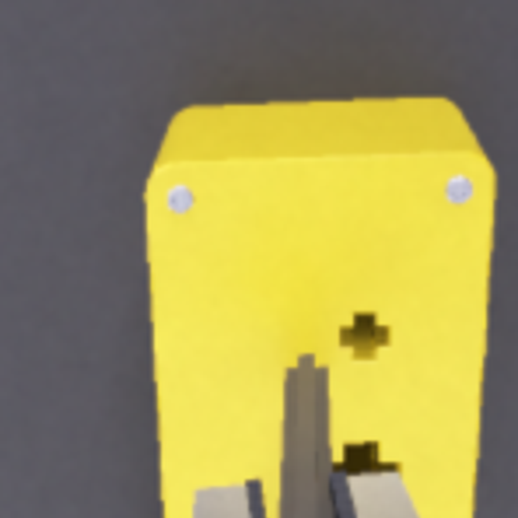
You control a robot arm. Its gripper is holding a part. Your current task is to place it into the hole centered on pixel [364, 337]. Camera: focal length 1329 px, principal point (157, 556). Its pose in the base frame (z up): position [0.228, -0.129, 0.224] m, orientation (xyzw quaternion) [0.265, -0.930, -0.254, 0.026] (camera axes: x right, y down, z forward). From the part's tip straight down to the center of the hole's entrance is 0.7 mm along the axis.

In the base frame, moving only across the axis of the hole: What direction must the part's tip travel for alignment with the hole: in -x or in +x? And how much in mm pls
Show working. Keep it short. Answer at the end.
Move right ≈ 9.7 mm, along [-0.78, -0.63, 0.00]
Move away from the camera ≈ -4.9 mm, along [-0.63, 0.78, 0.00]
x: 9.7 × -0.78 + -4.9 × -0.63 = -4.5 mm
=> 4.5 mm -x
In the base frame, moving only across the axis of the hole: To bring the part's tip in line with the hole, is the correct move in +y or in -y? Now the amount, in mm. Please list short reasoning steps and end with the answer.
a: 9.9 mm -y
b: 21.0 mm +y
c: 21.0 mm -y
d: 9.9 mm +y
Move right ≈ 9.7 mm, along [-0.78, -0.63, 0.00]
Move away from the camera ≈ -4.9 mm, along [-0.63, 0.78, 0.00]
y: 9.7 × -0.63 + -4.9 × 0.78 = -9.9 mm
=> a
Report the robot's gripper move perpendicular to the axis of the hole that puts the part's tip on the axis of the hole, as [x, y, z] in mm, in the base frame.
[-4.5, -9.9, 0.0]
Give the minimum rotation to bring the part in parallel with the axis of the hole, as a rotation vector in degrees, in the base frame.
[1, -1, 0]
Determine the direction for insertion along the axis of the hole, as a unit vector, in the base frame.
[0.00, 0.00, -1.00]
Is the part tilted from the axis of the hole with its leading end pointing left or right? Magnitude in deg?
1° right
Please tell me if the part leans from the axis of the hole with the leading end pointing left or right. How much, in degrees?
1° right
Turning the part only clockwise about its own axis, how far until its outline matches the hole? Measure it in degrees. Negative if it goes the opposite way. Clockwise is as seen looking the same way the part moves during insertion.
2
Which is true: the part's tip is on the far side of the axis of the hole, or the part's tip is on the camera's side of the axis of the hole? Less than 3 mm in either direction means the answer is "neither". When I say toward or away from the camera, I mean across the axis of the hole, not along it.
far side
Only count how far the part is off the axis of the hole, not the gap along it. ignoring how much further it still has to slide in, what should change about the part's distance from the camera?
make it closer
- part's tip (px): (307, 373)
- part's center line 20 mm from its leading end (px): (306, 422)
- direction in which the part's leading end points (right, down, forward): [0.10, -0.49, 0.87]
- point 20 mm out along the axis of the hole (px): (371, 383)
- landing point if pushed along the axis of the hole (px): (306, 372)
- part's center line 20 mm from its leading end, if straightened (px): (308, 422)
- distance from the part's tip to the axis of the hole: 10.9 mm
